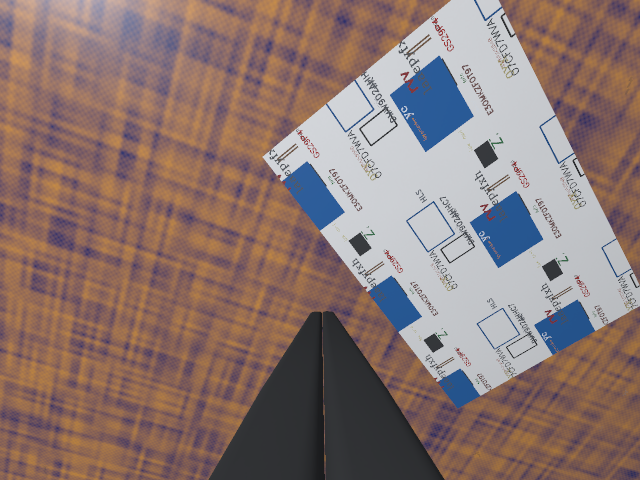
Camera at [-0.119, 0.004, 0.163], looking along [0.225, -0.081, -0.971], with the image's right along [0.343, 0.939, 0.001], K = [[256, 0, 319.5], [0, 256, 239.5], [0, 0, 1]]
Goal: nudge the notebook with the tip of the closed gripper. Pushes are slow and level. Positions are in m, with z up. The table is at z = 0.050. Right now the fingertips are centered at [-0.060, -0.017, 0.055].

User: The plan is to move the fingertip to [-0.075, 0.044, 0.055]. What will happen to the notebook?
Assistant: It slides along with almost no turn.

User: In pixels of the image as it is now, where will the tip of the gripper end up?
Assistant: [441, 243]

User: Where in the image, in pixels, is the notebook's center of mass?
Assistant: [460, 231]

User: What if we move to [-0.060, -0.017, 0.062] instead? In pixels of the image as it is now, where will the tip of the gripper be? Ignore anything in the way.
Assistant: [322, 323]
